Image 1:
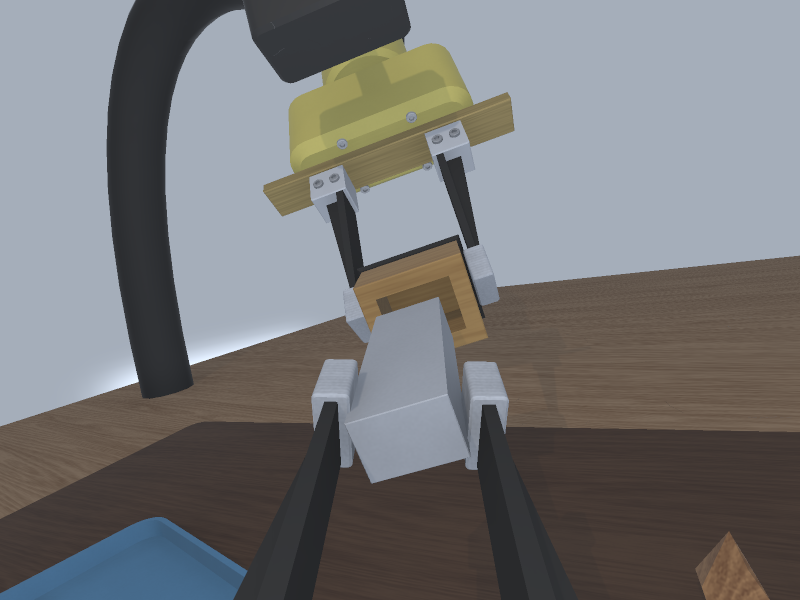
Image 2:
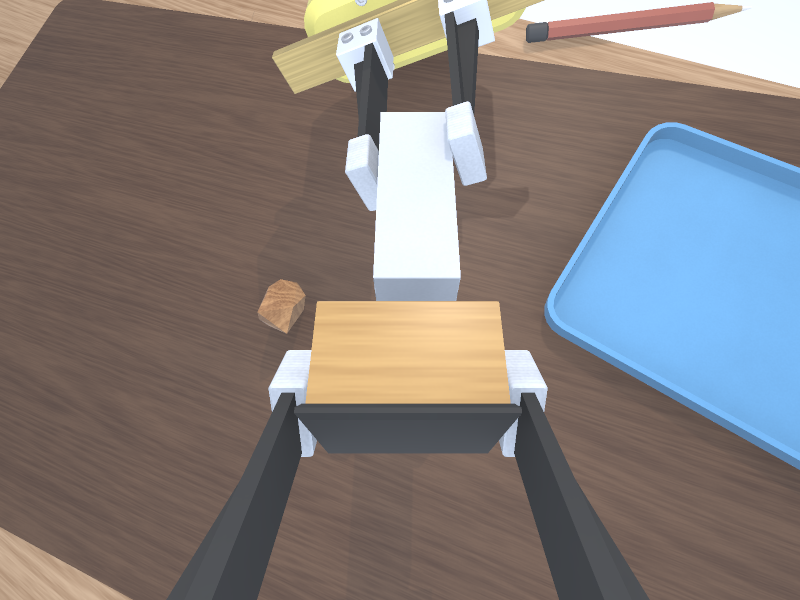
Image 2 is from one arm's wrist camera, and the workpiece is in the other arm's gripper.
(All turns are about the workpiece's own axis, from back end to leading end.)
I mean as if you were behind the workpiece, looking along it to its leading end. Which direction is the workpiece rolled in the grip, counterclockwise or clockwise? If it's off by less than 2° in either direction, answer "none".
Counterclockwise

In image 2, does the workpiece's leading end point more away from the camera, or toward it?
Toward

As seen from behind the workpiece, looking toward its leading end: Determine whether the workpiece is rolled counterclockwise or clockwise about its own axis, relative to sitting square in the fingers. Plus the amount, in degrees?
Counterclockwise, 20°
